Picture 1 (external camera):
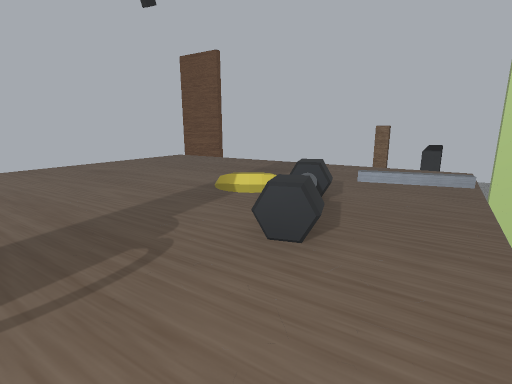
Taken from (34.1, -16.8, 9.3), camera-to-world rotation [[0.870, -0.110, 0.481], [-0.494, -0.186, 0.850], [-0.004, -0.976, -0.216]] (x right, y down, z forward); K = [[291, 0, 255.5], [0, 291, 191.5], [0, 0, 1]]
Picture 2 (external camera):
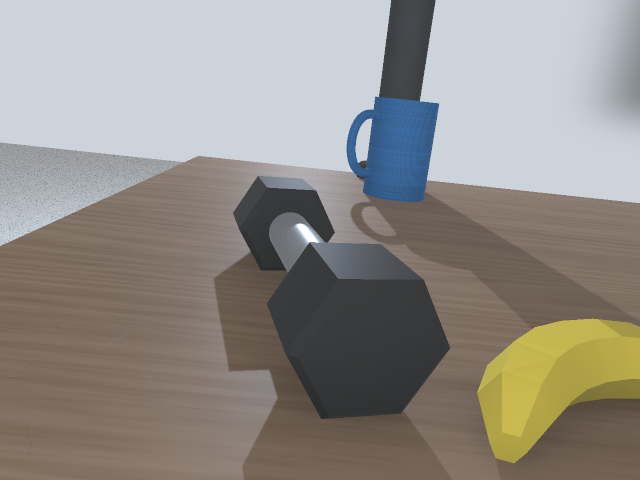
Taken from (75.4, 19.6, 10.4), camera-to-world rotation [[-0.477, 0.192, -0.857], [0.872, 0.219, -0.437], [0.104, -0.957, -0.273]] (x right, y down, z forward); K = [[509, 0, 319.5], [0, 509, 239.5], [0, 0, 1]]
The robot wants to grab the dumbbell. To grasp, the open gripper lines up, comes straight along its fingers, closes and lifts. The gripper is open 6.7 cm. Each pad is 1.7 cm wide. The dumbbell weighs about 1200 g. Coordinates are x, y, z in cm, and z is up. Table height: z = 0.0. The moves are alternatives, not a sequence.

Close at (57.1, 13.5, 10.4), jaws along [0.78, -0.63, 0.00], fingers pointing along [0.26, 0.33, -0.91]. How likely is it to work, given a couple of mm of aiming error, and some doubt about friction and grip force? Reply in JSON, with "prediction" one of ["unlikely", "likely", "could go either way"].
{"prediction": "unlikely"}

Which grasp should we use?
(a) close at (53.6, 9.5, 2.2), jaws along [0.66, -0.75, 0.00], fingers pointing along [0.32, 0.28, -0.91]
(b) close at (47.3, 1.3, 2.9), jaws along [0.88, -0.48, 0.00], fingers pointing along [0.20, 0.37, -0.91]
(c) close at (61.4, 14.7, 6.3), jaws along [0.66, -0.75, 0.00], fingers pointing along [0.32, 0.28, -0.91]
(a)
